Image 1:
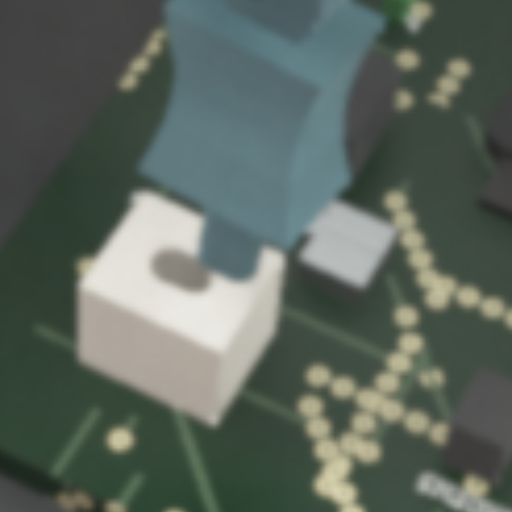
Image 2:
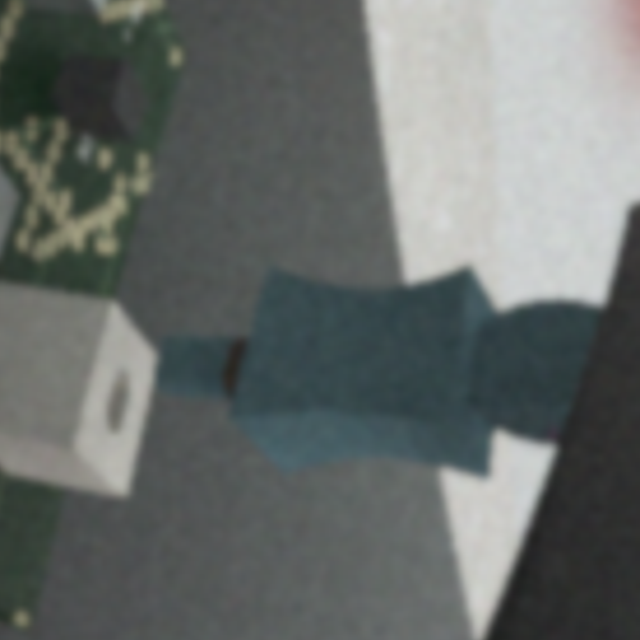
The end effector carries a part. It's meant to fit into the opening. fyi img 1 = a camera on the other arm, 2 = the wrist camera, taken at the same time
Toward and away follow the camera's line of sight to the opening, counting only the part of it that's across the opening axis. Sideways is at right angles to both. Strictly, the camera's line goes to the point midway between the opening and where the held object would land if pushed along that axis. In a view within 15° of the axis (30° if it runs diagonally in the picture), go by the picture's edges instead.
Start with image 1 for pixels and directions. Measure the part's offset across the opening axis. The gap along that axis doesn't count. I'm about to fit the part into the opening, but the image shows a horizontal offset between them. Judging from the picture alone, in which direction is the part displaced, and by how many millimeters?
Right, 3 mm.

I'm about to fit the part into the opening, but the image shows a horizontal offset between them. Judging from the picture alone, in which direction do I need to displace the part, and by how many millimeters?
Left, 3 mm.

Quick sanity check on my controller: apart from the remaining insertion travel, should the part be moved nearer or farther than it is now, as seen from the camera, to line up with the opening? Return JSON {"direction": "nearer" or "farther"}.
{"direction": "farther"}

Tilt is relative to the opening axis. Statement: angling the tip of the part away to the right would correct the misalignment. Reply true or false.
true

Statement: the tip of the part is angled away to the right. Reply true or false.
false

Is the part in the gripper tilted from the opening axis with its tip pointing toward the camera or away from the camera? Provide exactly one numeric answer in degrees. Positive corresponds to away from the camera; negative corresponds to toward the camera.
-8.6

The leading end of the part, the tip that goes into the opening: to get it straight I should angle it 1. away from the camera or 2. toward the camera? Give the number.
1
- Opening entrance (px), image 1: (182, 270)
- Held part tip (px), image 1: (226, 263)
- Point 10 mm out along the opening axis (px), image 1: (188, 190)
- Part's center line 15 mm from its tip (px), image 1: (255, 115)
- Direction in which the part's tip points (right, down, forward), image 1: [-0.14, 0.72, 0.68]
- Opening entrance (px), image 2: (118, 401)
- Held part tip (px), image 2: (166, 364)
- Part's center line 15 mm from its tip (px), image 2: (349, 372)
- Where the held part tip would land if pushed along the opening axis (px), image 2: (128, 358)
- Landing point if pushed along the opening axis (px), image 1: (224, 287)

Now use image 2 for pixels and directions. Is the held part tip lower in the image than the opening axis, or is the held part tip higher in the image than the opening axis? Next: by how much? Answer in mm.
3 mm higher

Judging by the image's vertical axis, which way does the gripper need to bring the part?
Down

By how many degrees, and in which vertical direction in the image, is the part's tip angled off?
3.6° down

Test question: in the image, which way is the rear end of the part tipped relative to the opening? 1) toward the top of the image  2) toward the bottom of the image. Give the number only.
1
